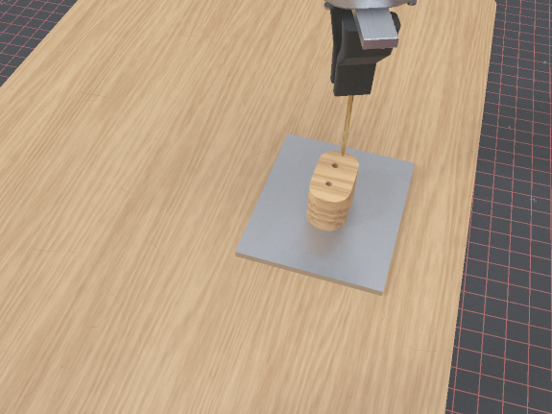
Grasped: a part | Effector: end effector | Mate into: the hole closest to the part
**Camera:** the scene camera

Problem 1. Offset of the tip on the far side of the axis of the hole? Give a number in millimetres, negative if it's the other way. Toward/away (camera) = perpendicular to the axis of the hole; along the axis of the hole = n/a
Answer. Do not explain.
0.8

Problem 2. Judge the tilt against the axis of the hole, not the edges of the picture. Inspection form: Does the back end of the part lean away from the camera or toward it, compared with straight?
The back end leans 4° away from the camera.

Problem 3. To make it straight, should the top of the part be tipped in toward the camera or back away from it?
It should be tipped 4 degrees in toward the camera.

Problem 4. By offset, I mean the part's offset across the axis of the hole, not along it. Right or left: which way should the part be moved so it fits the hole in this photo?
left

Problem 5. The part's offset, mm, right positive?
3.7 mm

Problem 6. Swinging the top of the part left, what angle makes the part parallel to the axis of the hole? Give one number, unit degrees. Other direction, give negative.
0

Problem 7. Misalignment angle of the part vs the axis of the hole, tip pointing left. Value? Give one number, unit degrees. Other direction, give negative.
0

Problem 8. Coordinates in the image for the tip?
(342, 156)

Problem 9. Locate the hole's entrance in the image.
(335, 165)

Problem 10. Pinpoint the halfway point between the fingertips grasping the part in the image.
(350, 85)

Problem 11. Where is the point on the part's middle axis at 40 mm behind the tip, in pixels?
(349, 106)

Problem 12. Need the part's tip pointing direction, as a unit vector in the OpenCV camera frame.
[-0.04, 0.68, 0.74]

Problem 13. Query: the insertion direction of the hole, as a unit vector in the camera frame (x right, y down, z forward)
[-0.02, 0.62, 0.78]

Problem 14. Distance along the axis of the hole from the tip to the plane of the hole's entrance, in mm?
8.3 mm

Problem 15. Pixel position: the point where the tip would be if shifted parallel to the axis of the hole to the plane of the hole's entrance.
(341, 165)

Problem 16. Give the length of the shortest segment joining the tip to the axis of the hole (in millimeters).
3.8 mm
